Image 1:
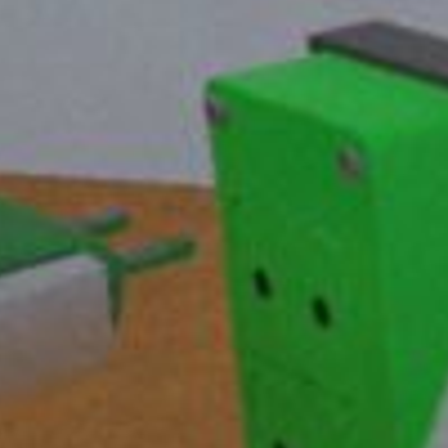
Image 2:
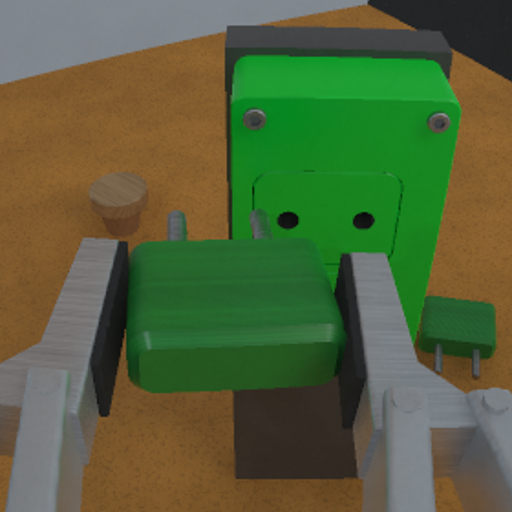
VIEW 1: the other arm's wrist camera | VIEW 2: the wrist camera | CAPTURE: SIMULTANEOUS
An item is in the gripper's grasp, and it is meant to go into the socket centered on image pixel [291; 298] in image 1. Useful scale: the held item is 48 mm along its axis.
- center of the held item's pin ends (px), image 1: (157, 230)
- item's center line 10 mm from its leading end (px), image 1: (104, 244)
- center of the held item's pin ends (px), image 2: (217, 216)
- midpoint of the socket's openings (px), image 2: (326, 220)
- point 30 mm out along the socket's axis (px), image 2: (335, 305)
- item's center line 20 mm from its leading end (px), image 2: (225, 269)
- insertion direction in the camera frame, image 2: [0.01, -0.57, 0.82]
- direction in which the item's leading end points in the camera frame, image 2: [-0.12, -0.52, 0.85]
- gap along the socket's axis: 9.5 mm
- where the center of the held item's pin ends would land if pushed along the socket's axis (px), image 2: (219, 192)
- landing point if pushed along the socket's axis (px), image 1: (208, 216)

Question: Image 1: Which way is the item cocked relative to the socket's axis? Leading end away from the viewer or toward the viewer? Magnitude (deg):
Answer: 8° away

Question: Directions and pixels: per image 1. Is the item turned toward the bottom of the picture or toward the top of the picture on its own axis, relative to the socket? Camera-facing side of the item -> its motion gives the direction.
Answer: down

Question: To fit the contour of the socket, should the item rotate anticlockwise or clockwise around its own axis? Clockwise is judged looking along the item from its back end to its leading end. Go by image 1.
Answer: anticlockwise

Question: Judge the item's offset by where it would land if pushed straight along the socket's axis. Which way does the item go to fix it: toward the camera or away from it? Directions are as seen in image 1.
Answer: Toward the camera, 21.4 mm.
